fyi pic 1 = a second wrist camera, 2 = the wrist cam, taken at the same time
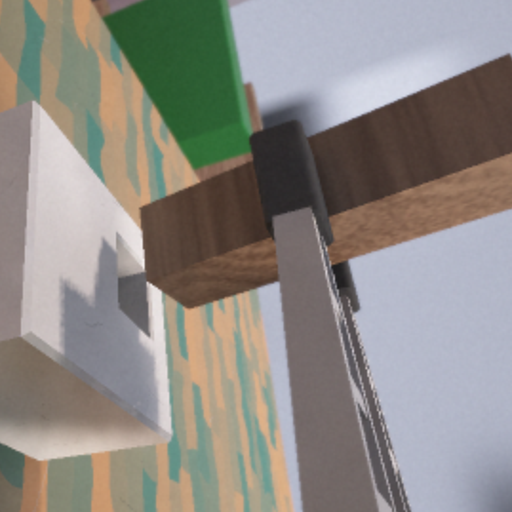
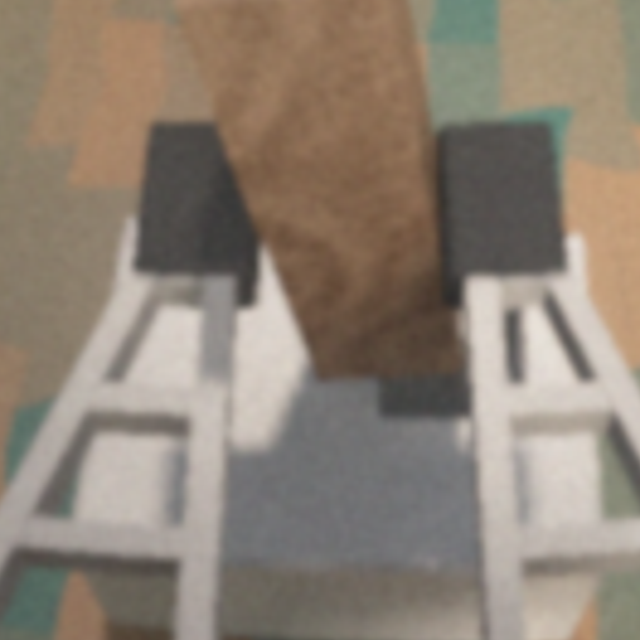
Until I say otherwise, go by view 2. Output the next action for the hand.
Tilt the gripped peg's tail end 9° right, pivoting on its tip. Turn it 3° clockwise, as seen from its tail end. Move the gripped peg 7 mm right. Then push it straight in.
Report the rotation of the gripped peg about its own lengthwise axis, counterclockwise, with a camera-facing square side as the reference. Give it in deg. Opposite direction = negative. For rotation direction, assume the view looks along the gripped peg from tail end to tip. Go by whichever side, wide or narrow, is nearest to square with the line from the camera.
-12
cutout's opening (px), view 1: (135,287)
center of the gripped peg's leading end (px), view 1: (164,259)
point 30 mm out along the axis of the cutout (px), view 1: (293,248)
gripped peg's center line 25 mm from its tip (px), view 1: (299,210)
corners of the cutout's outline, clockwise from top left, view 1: (117,234), (148,270), (153,338), (119,306)
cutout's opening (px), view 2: (451,355)
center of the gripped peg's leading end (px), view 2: (389,316)
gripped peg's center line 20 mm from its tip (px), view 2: (360,214)
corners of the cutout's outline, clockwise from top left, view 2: (382,294), (520,296), (524,417), (377,415)
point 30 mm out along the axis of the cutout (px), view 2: (469,209)
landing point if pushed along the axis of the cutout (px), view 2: (387,352)
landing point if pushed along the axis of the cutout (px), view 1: (120,270)
